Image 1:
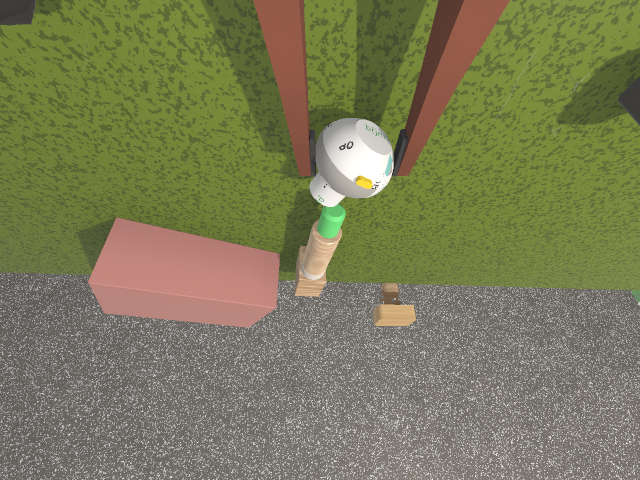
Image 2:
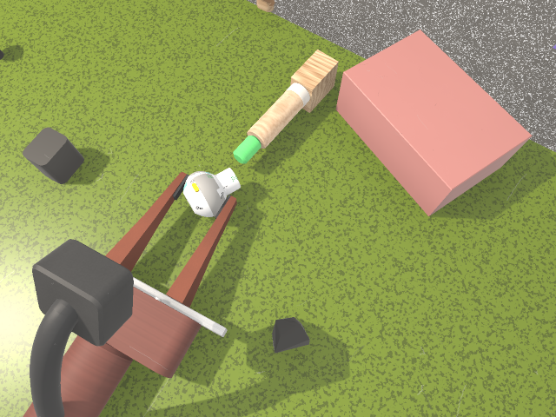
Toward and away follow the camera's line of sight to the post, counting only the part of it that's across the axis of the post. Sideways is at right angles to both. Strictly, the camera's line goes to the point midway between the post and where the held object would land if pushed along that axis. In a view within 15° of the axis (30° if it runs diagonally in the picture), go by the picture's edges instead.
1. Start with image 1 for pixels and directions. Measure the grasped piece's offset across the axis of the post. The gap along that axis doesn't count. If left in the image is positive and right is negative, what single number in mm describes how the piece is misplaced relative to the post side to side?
+8.6 mm

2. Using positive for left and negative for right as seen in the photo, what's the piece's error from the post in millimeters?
+8.6 mm

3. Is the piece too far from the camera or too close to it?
Too close to the camera, by 2.5 mm.

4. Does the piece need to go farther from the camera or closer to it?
Farther from the camera, by 2.5 mm.

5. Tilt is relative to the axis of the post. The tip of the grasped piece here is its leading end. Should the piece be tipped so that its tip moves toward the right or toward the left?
Its tip should move toward the right.

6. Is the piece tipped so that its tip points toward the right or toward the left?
Its tip points toward the left.

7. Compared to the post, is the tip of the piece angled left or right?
Left.
